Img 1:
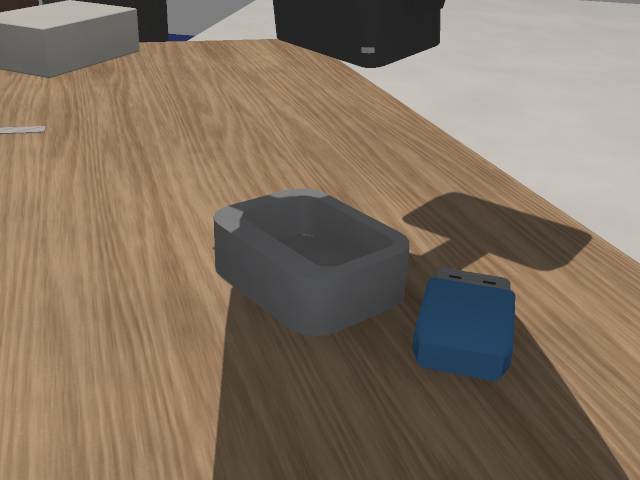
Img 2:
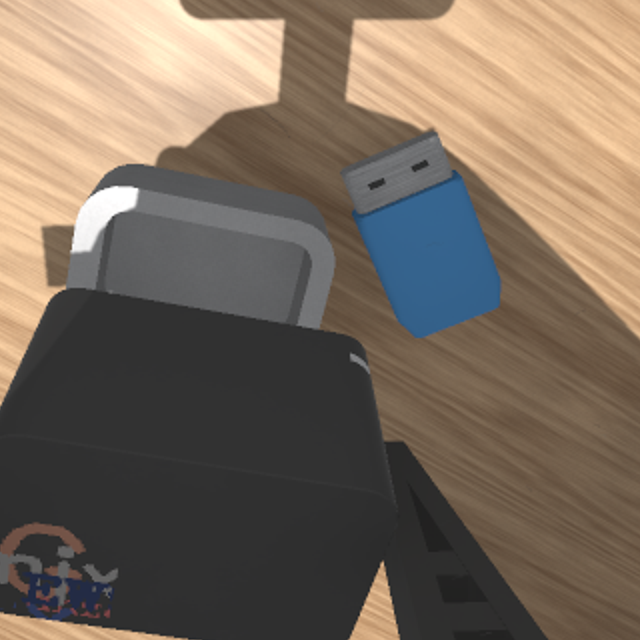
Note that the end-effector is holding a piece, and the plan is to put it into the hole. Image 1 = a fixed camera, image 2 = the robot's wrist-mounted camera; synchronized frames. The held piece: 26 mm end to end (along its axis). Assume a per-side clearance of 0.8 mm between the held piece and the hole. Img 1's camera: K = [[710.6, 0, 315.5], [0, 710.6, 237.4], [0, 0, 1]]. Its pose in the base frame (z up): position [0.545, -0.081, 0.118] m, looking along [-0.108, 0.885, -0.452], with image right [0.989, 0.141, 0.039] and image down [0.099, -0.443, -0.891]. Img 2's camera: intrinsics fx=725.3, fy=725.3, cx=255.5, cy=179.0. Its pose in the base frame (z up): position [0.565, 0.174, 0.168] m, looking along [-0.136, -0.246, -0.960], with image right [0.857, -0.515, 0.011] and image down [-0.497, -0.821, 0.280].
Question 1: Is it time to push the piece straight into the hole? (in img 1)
Not yet. Swing the piece's back end 6° right and 7° away from the camera, pivoting on its leading end. Shift the piece 9.1 mm left and 6.7 mm toward the camera. Then push it straight in.
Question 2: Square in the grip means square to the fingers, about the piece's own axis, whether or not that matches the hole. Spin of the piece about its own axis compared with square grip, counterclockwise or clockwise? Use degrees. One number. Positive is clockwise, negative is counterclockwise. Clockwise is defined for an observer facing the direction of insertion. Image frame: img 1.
13
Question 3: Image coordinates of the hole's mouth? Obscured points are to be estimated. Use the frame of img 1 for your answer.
(315, 227)
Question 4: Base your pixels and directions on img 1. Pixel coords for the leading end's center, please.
(355, 39)
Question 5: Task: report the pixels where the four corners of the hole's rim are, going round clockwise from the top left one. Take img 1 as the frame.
(235, 213), (307, 193), (400, 242), (325, 270)
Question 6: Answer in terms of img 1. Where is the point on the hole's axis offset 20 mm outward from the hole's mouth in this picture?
(317, 168)
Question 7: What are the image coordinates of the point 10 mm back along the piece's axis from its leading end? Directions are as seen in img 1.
(353, 4)
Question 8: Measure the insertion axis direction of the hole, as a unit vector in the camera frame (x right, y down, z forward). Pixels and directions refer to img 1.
[-0.04, 0.89, 0.45]
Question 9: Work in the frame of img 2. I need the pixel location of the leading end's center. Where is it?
(197, 390)
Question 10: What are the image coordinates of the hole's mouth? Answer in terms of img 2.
(201, 288)
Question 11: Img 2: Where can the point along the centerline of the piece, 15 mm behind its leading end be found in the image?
(187, 474)
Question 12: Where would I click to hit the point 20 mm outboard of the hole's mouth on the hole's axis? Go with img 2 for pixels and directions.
(194, 331)
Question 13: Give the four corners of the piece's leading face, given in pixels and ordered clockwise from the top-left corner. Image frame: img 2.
(49, 281), (374, 338), (324, 485), (33, 438)
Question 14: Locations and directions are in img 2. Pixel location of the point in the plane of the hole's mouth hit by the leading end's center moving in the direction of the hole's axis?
(214, 243)
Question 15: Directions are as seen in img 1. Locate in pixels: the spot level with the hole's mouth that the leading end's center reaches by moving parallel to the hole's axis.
(344, 220)
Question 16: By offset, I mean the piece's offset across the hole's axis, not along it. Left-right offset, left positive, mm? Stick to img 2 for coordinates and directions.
-1.7 mm
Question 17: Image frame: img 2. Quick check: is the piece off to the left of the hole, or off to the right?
It's off to the right.
